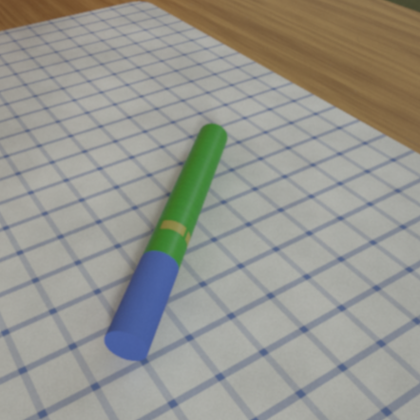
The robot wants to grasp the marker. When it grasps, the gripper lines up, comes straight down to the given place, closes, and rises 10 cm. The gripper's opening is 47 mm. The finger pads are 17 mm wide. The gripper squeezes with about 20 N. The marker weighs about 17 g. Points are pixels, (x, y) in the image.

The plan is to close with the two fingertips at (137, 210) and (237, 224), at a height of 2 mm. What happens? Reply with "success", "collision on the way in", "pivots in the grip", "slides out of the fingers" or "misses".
success
